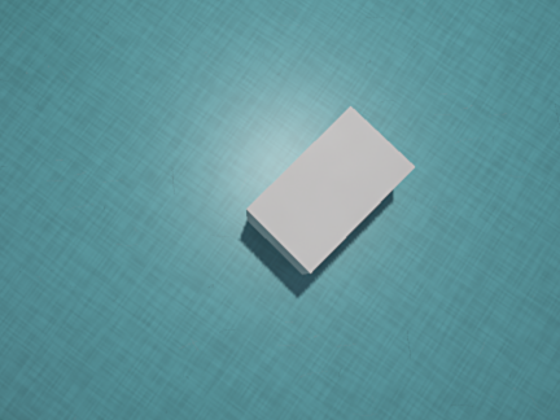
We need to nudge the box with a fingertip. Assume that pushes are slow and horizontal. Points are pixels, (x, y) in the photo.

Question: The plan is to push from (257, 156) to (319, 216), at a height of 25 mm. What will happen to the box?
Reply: It slides, and turns counterclockwise by about 35° (seen from above).
